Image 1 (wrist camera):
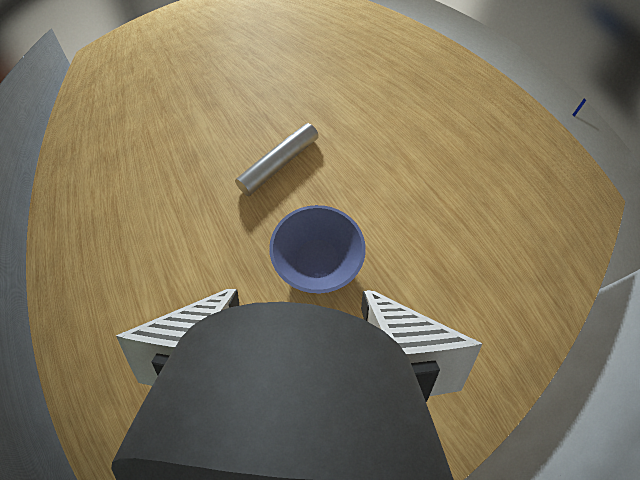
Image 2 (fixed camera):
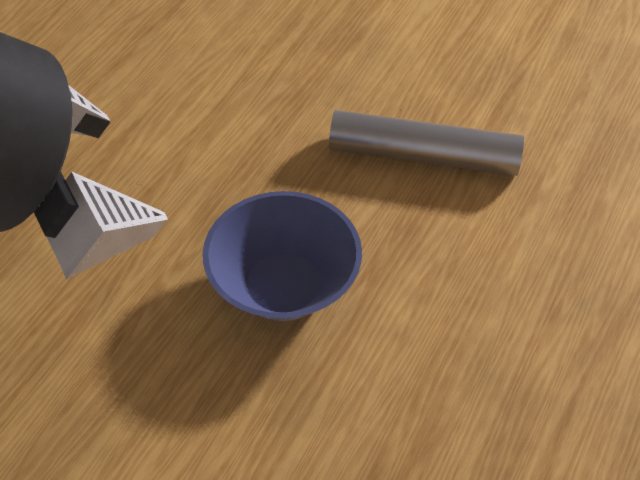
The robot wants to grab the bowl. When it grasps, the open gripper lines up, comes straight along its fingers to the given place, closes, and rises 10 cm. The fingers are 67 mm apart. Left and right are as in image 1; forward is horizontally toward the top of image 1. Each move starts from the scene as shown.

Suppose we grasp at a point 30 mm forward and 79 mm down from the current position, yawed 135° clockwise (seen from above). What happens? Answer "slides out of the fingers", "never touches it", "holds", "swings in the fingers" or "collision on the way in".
never touches it

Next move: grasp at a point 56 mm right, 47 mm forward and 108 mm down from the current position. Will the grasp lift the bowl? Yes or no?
No
